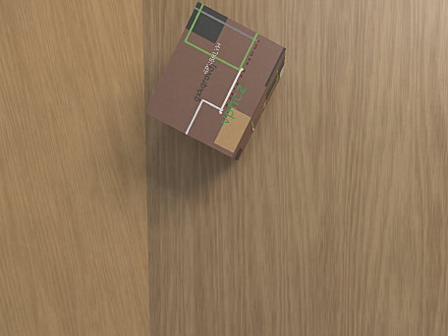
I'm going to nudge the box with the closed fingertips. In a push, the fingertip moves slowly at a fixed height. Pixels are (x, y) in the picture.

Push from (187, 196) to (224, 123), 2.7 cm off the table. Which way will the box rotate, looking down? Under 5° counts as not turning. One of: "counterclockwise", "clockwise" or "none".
counterclockwise
